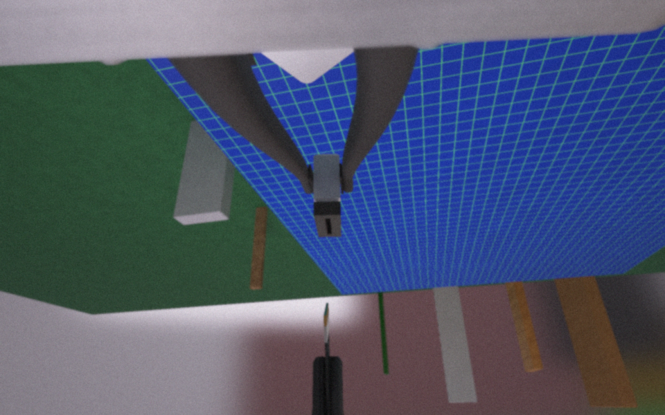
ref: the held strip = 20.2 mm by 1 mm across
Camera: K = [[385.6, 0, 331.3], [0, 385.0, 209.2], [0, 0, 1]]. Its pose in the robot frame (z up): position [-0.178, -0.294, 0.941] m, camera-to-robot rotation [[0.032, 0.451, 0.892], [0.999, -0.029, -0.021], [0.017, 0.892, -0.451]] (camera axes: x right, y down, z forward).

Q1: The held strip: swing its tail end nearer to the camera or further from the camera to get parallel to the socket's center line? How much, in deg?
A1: 18 deg nearer
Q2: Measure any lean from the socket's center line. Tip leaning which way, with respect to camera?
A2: Toward the camera.
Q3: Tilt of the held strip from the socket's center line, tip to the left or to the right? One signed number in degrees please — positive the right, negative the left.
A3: -1
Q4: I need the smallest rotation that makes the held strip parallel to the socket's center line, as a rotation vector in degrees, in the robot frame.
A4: [0, -18, 0]
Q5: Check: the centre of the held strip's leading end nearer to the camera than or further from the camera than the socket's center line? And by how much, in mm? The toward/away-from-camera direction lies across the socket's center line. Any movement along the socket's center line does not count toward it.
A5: 15.8 mm further
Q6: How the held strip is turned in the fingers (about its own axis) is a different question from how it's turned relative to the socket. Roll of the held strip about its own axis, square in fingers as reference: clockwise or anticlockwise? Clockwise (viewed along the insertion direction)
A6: Clockwise
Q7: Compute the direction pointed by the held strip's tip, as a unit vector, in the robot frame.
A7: [-0.44, 0.00, -0.90]
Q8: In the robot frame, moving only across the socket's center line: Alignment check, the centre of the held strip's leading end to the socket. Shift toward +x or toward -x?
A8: -x
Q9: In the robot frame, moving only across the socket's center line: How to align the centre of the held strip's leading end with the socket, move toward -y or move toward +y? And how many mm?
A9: 1.9 mm +y
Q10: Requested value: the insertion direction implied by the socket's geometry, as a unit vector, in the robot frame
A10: [-0.13, 0.01, -0.99]
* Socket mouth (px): (328, 227)
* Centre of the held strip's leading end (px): (326, 308)
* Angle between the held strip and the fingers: 25 deg
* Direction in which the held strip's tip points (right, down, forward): [-0.03, -1.00, 0.01]
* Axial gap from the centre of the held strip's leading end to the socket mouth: 28.5 mm
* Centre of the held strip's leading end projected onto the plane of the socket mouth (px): (325, 237)
